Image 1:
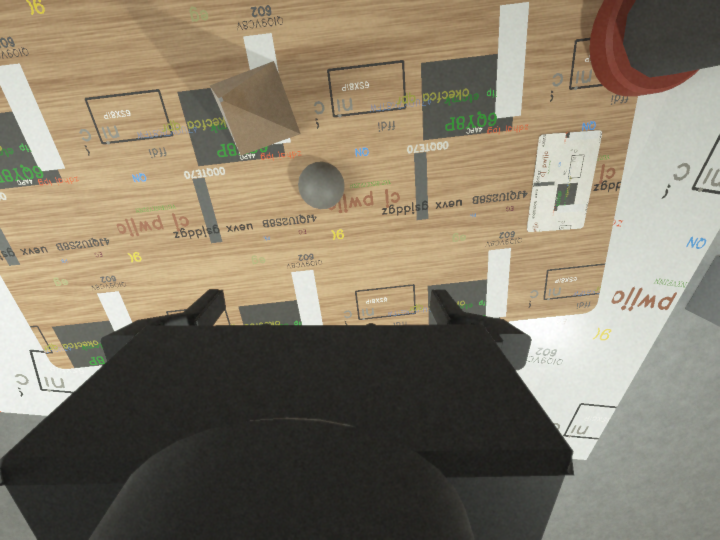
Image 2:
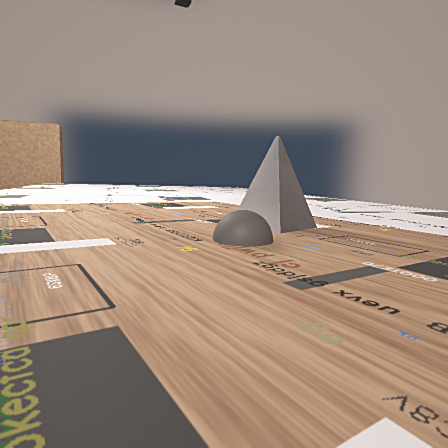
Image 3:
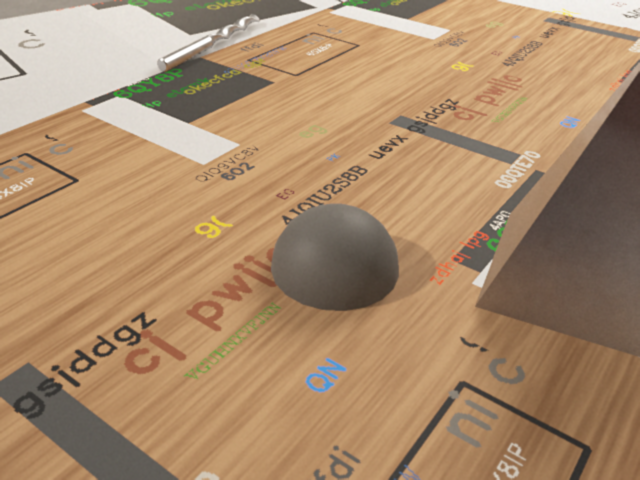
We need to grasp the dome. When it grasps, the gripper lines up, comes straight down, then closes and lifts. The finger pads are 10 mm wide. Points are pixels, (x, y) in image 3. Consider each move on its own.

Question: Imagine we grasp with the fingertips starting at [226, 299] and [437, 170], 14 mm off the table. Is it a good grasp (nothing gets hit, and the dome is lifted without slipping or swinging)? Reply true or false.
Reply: false

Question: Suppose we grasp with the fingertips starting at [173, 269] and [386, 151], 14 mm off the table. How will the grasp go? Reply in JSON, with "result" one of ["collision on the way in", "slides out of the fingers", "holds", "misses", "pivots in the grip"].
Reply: {"result": "misses"}

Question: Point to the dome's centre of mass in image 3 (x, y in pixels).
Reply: [336, 248]
